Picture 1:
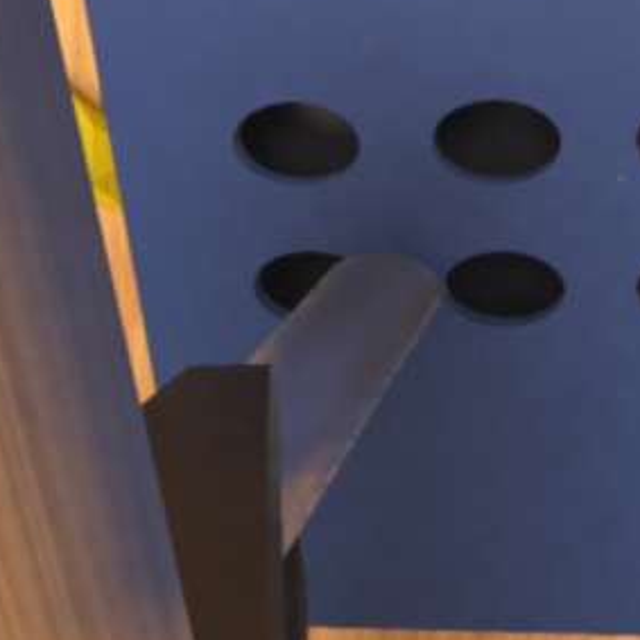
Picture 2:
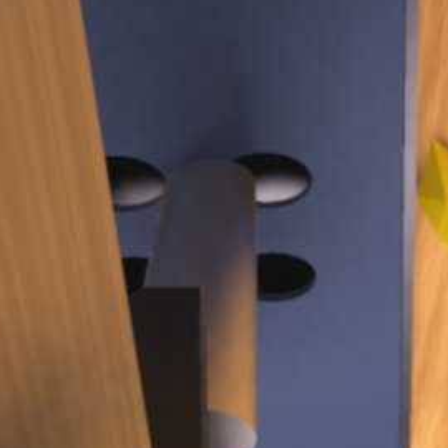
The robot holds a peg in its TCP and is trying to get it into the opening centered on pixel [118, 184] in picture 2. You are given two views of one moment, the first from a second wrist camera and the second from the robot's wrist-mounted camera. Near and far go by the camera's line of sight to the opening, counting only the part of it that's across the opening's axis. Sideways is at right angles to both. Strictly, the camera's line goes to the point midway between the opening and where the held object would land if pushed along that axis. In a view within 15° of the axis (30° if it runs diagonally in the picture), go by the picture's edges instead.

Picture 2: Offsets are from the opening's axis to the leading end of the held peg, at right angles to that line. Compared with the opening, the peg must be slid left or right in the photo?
Left
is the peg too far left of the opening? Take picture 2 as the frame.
no
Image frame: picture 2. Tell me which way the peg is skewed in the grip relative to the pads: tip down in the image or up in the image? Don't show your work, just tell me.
up
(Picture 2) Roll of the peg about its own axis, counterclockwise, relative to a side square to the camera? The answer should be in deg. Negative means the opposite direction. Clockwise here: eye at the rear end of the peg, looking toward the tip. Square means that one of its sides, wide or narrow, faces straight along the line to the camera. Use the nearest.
11
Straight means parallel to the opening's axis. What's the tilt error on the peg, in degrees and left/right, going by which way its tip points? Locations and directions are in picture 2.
5° left
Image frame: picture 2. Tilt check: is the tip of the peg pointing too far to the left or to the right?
left
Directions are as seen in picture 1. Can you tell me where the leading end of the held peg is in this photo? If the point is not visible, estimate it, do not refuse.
[382, 289]
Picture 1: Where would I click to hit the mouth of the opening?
[503, 289]
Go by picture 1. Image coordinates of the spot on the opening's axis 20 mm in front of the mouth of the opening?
[486, 357]
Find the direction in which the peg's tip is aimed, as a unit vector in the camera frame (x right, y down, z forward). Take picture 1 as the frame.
[0.15, -0.34, 0.93]
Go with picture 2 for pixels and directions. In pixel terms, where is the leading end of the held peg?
[210, 186]
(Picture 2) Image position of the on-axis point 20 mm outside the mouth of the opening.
[90, 238]
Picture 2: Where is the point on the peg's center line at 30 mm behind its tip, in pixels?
[201, 279]
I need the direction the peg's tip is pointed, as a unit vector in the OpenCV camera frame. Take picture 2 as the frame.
[-0.15, -0.49, 0.86]
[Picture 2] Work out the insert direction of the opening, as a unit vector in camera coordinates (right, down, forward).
[-0.07, -0.46, 0.89]
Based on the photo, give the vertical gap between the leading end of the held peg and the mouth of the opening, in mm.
0.8 mm
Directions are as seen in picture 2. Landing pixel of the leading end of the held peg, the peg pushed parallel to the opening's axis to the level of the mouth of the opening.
[211, 184]
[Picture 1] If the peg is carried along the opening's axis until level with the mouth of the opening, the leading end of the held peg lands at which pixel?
[384, 286]
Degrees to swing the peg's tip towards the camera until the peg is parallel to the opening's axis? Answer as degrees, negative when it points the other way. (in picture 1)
1
